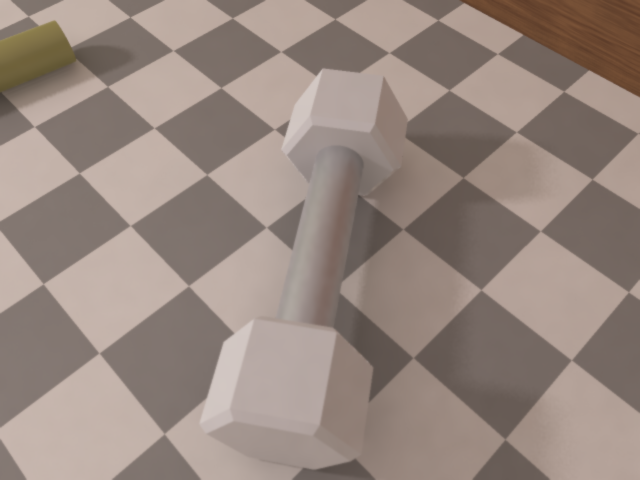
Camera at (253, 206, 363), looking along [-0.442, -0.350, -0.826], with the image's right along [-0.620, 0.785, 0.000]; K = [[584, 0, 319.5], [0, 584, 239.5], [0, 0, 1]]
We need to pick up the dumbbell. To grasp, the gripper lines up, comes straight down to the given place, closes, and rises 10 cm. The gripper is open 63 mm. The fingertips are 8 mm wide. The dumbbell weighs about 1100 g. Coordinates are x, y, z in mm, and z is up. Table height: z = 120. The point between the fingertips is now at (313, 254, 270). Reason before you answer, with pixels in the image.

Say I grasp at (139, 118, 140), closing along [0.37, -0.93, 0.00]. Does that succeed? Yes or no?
Open fingertips: (257, 239) and (390, 272)
Their height above the table: 20 mm
Way in: clear.
The fingers overlap it by 19 mm from their tips.
Width at the pads: 24 mm
Once gripped, the pads press on it about 5° from head-on.
Weight: about 1100 g
Center of mass: (321, 245), 1 mm horizontally from the middle of where it's gripped
The pads can hold that.
Answer: Yes
